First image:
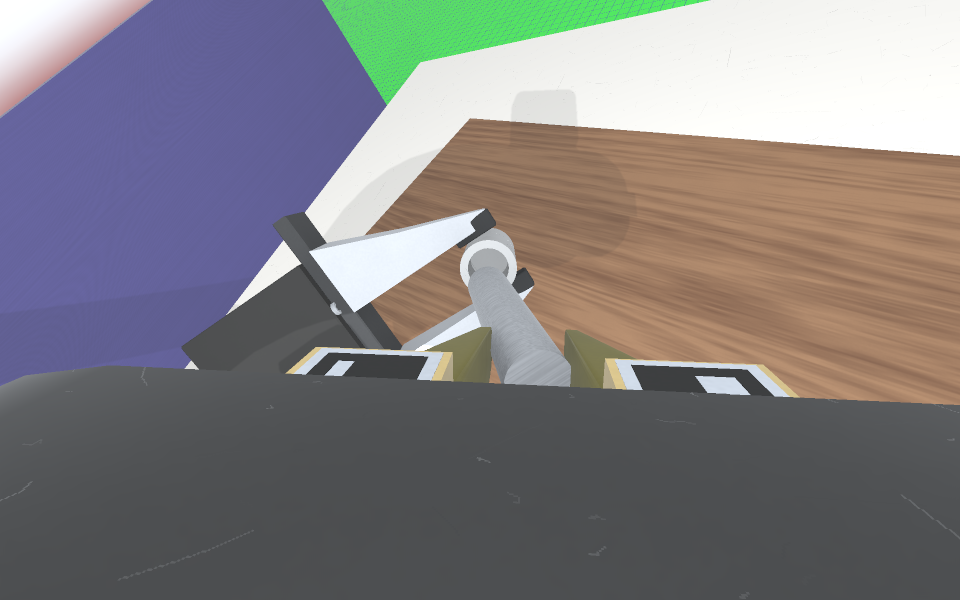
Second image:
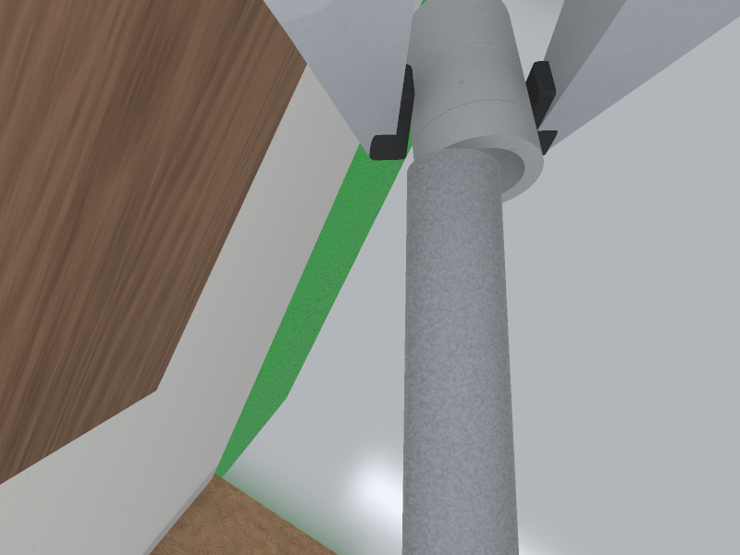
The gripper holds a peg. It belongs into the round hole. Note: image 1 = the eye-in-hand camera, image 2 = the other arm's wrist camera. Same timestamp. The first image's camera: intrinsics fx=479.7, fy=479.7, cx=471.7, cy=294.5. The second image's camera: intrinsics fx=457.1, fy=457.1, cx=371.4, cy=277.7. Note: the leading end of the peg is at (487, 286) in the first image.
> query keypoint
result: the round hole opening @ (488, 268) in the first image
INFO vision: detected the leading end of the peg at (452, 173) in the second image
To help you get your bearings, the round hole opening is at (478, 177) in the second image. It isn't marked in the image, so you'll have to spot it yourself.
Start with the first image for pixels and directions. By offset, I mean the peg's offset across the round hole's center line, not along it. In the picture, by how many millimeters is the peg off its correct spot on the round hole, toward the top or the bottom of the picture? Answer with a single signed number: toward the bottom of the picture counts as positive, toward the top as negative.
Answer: +5.9 mm
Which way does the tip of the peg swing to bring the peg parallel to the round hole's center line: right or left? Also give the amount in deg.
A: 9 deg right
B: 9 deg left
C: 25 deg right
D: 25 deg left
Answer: A
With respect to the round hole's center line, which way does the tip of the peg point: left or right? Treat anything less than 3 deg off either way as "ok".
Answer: Left
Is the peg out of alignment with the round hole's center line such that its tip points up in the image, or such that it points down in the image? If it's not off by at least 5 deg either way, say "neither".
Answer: neither
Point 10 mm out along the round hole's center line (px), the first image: (487, 275)
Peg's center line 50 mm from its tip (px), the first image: (513, 334)
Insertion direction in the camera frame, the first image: [0.06, -0.27, 0.96]
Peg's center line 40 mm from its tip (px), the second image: (457, 456)
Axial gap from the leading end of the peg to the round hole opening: 1.5 mm
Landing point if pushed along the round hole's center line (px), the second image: (451, 165)
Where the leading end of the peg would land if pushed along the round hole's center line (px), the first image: (487, 284)
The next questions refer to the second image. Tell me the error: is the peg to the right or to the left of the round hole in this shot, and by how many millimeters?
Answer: To the left, 3.7 millimeters
